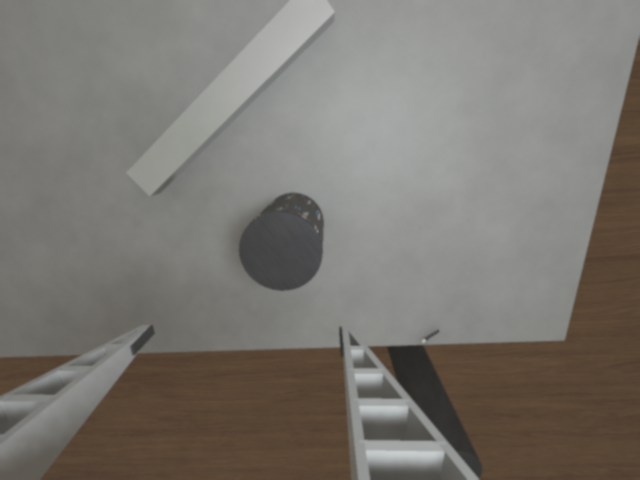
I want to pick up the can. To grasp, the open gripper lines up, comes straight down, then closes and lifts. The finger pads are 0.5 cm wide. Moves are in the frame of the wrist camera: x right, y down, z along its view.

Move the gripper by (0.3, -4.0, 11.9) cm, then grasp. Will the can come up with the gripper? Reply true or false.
true

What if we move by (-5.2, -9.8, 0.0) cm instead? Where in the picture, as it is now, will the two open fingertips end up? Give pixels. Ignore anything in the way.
(54, 141) and (237, 139)

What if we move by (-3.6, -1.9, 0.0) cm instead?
(84, 292) and (268, 293)
